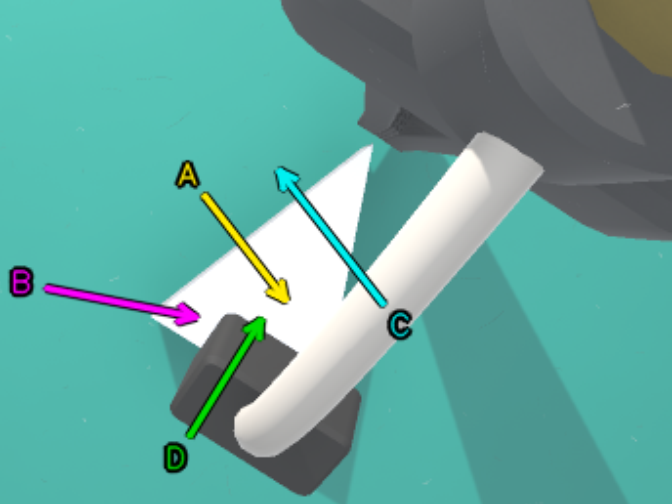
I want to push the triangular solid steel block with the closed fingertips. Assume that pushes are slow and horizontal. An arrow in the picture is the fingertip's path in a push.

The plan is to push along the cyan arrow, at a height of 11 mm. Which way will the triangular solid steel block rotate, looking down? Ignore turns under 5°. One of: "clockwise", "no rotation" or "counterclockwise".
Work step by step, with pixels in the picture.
The push goes from (383, 303) to (280, 171).
In the picture, it goes mostly up.
The center of mass is at (278, 290).
The push's line passes right of the center of mass.
Pushing up, right of the center of mass, turns it counterclockwise.
Answer: counterclockwise
